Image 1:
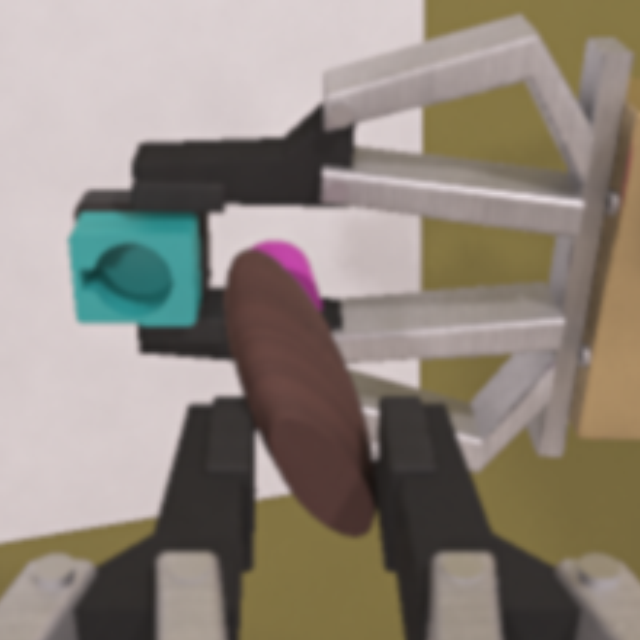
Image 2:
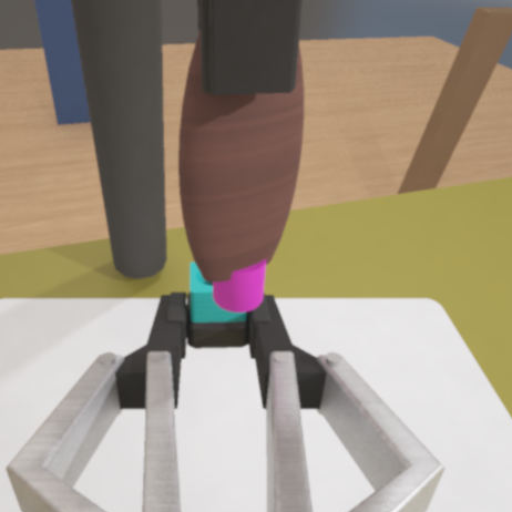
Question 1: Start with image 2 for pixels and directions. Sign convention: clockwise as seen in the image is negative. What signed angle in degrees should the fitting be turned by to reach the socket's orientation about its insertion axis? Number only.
-32
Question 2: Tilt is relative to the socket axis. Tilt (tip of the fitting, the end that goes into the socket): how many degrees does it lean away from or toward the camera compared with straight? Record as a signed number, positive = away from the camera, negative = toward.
8°
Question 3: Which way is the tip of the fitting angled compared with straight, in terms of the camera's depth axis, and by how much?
Away from the camera, 8°
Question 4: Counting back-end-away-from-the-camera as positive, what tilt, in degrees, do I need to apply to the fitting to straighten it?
8 degrees
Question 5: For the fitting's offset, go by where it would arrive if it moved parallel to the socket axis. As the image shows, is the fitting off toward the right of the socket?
Yes
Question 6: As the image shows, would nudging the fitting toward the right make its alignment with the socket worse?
Yes
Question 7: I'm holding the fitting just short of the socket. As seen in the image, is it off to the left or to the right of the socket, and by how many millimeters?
To the right, 6.9 mm
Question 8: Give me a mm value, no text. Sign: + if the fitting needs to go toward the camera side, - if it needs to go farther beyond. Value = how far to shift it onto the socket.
-27.8
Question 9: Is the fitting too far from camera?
No
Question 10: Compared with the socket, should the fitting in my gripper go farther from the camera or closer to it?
It should go farther from the camera.
